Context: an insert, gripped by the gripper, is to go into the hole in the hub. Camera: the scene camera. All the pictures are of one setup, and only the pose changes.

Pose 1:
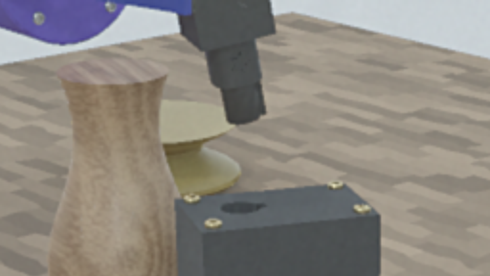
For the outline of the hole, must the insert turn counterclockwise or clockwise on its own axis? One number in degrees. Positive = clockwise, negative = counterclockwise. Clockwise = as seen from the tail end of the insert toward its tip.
1.1

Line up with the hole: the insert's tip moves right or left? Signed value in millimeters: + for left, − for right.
2

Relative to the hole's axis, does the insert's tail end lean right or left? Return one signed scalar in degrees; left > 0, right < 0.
8.7
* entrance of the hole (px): x=239, y=207

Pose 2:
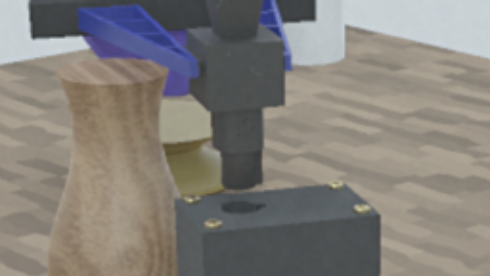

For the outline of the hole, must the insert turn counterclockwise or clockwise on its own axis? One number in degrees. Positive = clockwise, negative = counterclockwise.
0.0

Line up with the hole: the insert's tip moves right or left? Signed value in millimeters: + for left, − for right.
0

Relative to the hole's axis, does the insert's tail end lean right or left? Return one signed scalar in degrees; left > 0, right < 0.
0.0
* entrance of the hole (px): x=239, y=207

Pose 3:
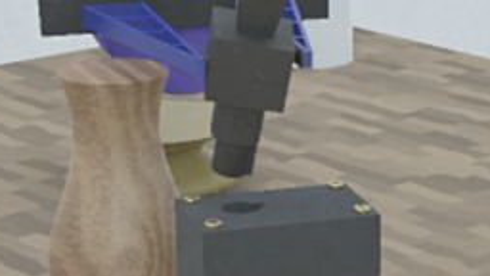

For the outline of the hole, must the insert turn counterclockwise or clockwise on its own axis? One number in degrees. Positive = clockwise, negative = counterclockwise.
-13.4

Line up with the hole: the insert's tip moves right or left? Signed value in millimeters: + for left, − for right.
-4

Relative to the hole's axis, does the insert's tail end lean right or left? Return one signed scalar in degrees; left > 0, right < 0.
-11.1
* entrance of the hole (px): x=239, y=207

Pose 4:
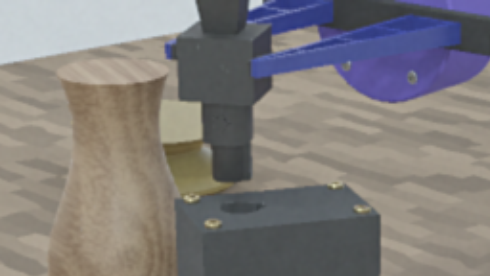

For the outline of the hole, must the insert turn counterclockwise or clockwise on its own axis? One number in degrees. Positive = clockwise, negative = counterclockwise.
-30.4

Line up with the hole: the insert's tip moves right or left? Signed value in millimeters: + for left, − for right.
-4

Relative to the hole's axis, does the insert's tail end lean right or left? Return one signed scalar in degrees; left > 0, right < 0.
0.0
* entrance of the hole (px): x=239, y=207

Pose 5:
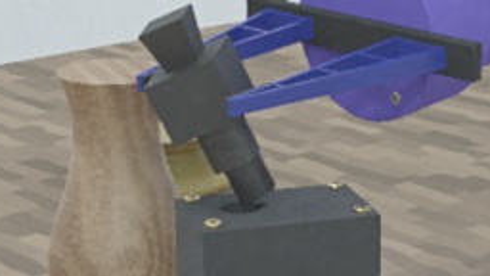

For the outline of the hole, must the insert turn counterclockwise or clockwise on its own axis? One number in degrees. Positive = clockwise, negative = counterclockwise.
-27.2

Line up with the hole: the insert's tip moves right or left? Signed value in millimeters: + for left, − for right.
6

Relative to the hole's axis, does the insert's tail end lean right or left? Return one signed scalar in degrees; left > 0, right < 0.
25.1
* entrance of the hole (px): x=239, y=207

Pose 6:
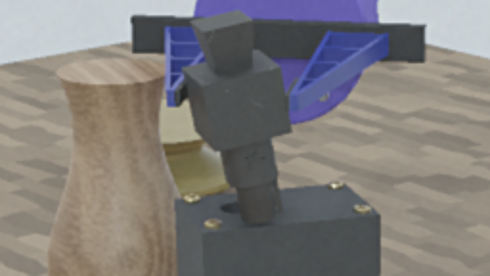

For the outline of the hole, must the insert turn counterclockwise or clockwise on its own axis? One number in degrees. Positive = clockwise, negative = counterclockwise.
0.1

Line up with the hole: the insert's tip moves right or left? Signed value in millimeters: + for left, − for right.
7

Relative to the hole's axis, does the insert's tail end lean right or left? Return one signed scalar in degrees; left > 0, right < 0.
9.1
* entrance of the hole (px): x=239, y=207

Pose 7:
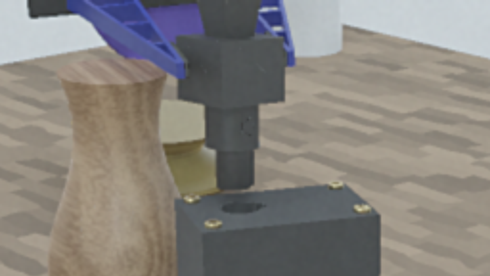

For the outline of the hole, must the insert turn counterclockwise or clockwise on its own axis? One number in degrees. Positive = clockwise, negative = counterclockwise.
20.9

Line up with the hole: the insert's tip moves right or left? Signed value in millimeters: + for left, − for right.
-2

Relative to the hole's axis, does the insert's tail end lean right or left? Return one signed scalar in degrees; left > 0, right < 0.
-0.4
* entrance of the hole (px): x=239, y=207

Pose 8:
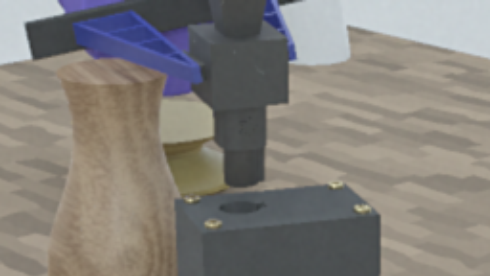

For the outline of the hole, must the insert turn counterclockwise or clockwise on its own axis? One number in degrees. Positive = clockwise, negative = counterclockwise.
1.7

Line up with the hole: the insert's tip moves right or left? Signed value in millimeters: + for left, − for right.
1

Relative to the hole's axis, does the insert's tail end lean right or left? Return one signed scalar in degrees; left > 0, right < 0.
-0.2
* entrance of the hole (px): x=239, y=207
